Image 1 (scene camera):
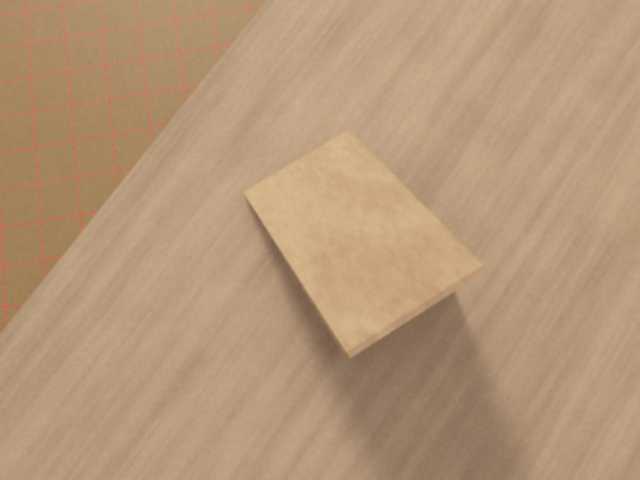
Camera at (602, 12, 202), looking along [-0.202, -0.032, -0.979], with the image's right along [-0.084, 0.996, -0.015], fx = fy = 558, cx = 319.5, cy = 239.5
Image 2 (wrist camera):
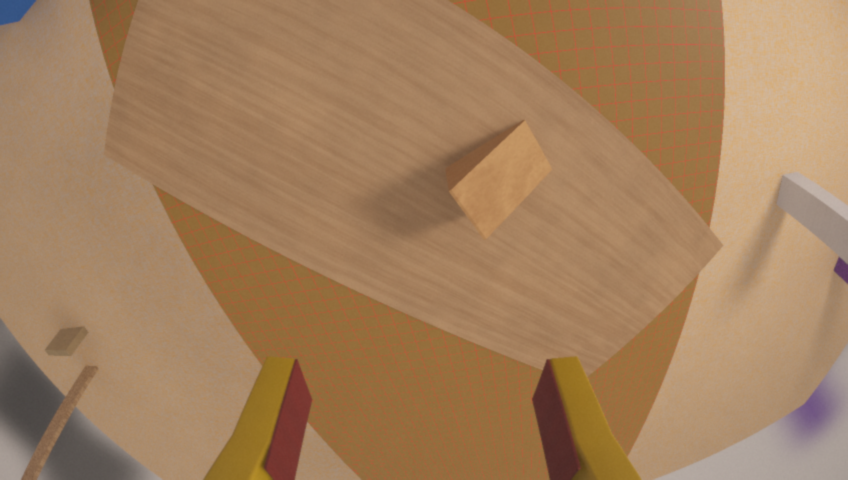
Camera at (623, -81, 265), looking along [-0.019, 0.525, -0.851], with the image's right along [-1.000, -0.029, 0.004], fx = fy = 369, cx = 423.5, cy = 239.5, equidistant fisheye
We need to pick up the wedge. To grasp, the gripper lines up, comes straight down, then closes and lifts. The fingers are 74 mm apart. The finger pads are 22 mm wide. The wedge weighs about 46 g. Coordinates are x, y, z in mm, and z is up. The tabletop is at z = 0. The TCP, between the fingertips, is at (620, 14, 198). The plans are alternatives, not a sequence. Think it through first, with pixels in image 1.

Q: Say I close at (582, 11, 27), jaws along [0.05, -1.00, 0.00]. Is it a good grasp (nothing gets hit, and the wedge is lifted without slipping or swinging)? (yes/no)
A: Open fingertips: (213, 287) and (448, 294)
Their height above the table: 27 mm
Way in: a finger hits the wedge at (460, 287).
Answer: no

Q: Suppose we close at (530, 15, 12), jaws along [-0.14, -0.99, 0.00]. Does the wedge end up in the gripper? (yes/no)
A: Open fingertips: (251, 129) and (453, 171)
Their height above the table: 12 mm
Way in: clear.
The fingers overlap it by 8 mm from their tips.
They meet a corner or a slope.
That's too steep for friction to hold.
Answer: no
